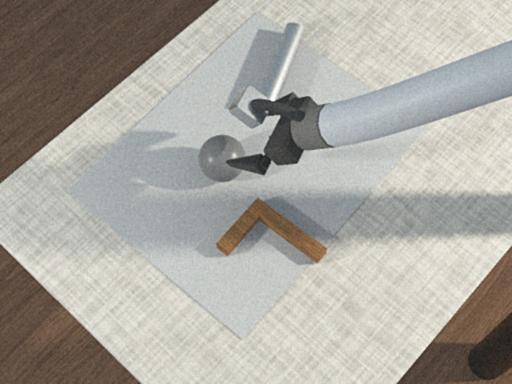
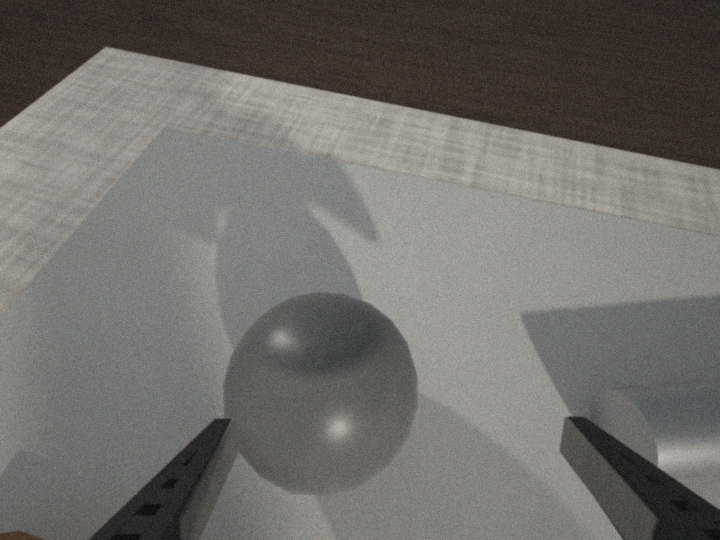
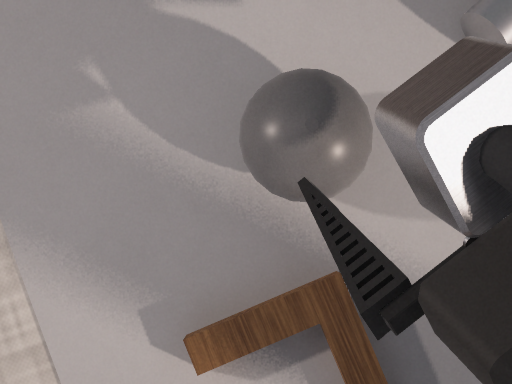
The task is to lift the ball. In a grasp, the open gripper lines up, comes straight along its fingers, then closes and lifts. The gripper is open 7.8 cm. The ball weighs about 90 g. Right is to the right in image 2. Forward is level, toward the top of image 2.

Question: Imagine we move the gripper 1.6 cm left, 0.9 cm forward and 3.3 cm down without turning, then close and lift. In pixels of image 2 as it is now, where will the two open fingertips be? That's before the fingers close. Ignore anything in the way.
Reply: (221, 416) and (457, 415)

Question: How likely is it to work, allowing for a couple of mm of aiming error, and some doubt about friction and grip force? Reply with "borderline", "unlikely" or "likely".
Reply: likely

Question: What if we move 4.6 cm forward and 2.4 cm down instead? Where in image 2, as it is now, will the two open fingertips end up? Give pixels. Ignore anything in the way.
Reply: (278, 306) and (492, 305)

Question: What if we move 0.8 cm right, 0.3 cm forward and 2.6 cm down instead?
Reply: (288, 436) and (542, 434)
